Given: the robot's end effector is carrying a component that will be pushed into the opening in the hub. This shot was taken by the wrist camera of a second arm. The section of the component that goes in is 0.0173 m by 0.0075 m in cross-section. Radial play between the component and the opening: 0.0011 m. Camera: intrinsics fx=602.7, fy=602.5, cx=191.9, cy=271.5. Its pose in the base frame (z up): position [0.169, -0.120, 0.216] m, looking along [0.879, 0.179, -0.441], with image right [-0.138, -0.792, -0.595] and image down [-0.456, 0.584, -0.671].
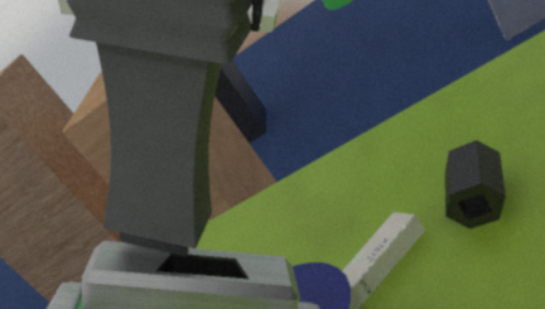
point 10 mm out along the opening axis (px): [206, 225]
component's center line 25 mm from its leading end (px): [160, 150]

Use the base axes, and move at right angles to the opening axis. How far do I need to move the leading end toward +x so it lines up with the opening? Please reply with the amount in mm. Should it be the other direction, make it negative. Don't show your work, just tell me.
-10

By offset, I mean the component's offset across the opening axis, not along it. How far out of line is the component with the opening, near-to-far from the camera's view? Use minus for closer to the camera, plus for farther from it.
+9 mm

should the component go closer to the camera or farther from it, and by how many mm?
closer to the camera, 9 mm
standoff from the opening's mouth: 1 mm

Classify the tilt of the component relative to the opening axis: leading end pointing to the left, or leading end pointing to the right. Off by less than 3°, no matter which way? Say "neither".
neither

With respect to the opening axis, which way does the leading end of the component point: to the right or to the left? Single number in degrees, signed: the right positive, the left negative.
1

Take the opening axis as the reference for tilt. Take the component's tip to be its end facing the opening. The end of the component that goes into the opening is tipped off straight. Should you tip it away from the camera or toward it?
toward
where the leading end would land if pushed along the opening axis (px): [158, 245]

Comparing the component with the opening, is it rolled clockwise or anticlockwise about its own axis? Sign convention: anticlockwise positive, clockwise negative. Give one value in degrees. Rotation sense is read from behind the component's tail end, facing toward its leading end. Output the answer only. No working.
-13

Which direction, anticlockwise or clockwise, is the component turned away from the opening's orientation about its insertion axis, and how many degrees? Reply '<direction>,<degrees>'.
clockwise,13

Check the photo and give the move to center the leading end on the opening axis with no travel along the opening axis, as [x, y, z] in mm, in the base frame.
[-10.5, -7.2, -6.4]
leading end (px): [158, 240]

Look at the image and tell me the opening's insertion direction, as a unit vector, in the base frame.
[0.00, 0.66, -0.75]
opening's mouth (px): [203, 265]
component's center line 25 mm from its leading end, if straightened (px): [164, 139]
